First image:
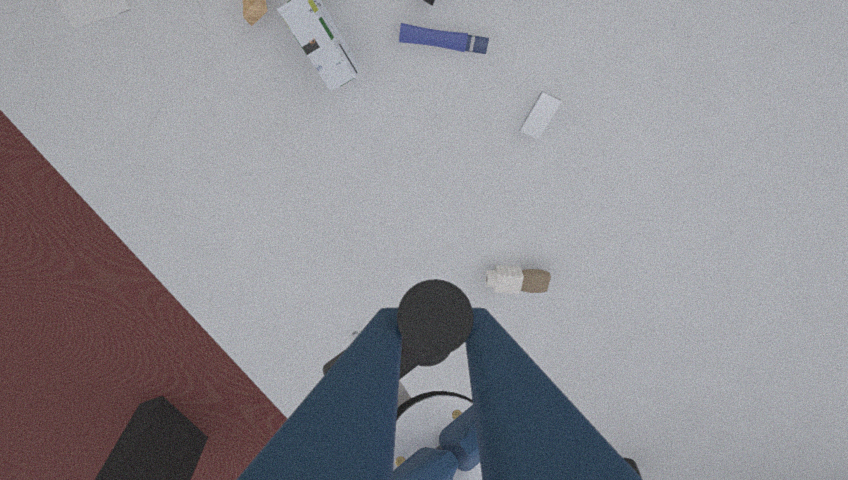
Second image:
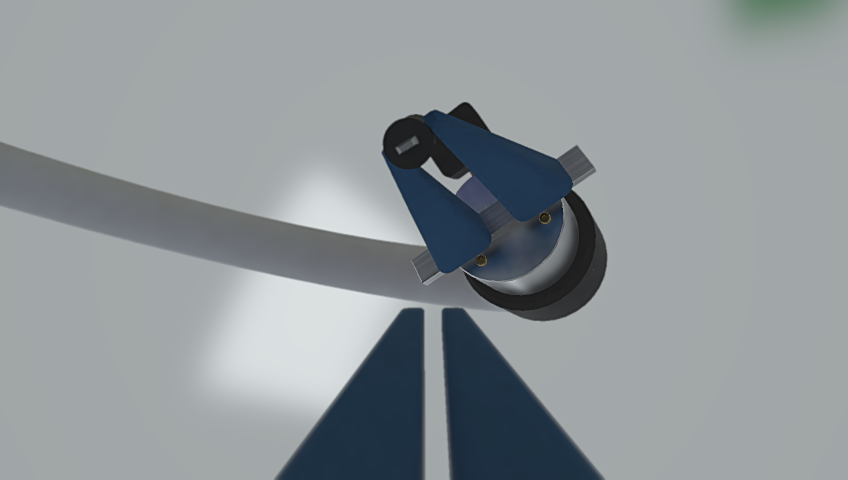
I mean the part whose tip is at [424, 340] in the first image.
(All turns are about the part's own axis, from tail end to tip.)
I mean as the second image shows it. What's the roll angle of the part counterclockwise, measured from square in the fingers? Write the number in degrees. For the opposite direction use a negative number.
-7
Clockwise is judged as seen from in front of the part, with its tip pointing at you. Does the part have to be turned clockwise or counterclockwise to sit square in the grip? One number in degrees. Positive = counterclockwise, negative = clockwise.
7
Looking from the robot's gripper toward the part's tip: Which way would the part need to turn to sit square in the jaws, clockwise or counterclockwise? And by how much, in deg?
7° clockwise
